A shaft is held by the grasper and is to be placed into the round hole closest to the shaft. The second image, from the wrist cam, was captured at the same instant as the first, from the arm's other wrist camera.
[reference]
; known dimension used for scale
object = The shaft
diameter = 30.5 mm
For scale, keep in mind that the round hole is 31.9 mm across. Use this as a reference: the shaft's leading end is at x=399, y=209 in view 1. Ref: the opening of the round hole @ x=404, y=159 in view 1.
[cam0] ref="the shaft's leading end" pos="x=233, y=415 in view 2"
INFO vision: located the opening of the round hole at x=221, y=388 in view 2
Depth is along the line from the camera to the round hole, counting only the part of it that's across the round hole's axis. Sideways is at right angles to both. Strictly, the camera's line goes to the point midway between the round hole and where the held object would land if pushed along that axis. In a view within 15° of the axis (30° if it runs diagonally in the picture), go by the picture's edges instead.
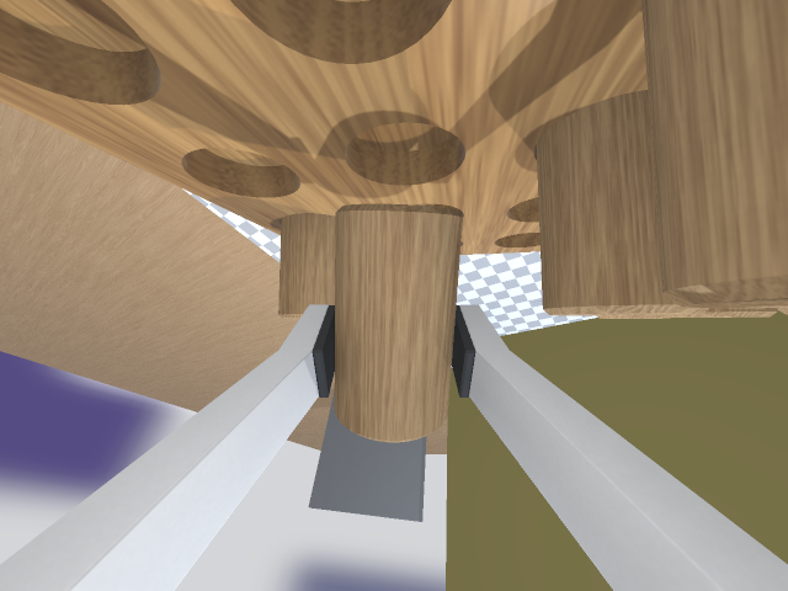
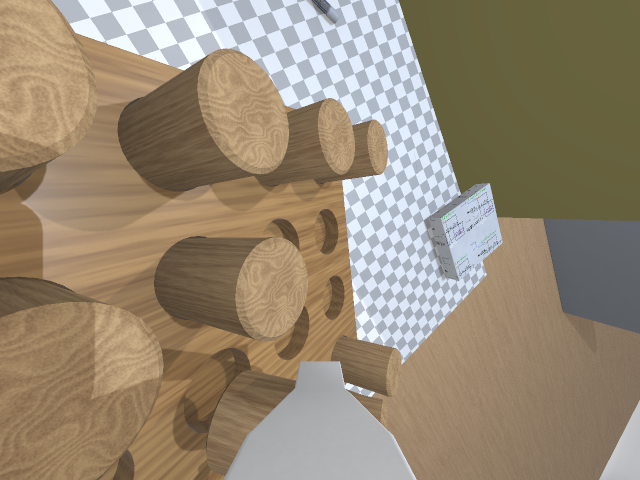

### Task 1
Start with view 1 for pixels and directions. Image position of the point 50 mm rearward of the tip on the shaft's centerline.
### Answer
x=391, y=399
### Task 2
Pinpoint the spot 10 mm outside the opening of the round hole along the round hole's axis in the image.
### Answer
x=404, y=196
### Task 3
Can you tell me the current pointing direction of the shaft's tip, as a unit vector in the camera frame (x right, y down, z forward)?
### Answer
[0.04, -0.98, -0.18]
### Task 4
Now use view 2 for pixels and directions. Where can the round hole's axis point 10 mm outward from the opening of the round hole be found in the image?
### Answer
x=237, y=396
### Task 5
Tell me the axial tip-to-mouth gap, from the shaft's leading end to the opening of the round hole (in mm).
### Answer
16.3 mm
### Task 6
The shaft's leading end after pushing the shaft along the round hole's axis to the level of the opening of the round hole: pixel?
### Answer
x=206, y=400
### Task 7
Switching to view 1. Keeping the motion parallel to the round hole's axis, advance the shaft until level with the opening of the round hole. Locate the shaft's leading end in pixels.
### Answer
x=399, y=145
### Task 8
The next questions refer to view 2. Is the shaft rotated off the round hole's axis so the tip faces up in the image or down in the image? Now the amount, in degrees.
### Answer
Down, 9°
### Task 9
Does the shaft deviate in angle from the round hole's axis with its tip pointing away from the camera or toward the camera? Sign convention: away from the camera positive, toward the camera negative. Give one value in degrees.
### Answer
-13
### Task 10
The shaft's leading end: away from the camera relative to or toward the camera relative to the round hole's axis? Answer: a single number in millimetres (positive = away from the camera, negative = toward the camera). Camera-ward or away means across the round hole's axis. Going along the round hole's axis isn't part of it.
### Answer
-3.7
